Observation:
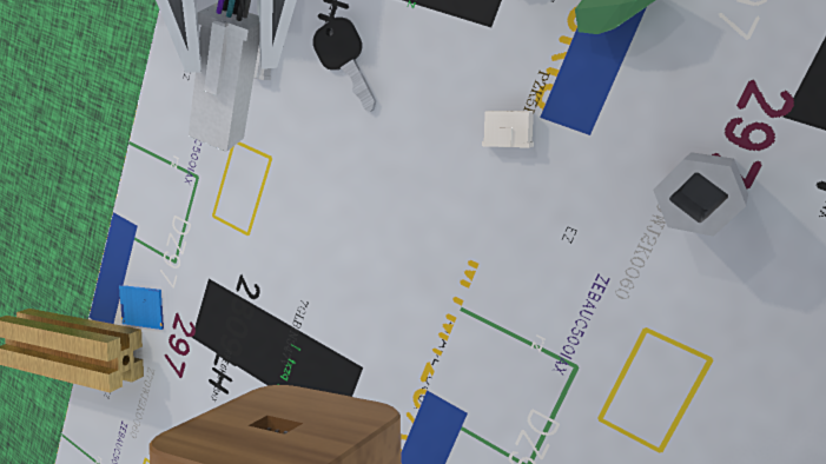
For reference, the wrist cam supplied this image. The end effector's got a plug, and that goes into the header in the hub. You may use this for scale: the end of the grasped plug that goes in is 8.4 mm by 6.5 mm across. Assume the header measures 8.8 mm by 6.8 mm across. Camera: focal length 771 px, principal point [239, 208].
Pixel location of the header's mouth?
[275, 424]

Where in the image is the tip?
[216, 138]

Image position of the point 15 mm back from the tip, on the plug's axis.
[226, 66]

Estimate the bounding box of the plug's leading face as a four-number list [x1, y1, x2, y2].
[188, 124, 243, 153]

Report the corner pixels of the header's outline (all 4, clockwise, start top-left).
[247, 425], [267, 415], [303, 423], [284, 434]

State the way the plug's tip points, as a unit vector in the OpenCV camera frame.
[-0.14, 0.81, 0.57]

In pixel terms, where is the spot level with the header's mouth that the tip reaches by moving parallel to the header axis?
[227, 430]

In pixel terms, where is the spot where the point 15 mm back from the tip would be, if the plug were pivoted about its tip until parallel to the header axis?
[212, 58]

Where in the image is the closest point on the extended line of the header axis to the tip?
[265, 136]

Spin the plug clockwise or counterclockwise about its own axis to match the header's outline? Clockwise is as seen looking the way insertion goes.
clockwise

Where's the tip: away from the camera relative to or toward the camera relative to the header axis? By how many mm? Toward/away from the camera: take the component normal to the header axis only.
toward, 2.6 mm

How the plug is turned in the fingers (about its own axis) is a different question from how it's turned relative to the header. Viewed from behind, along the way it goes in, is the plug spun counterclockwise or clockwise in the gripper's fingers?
clockwise

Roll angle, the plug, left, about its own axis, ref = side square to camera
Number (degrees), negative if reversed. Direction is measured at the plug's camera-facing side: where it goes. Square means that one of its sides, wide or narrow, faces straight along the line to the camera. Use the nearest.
27

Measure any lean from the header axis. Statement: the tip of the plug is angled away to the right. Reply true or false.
false

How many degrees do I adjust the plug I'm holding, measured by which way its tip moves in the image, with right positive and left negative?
10°

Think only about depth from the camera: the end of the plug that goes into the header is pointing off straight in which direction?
Away from the camera

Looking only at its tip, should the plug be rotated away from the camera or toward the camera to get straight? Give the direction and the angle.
Toward the camera, 31°
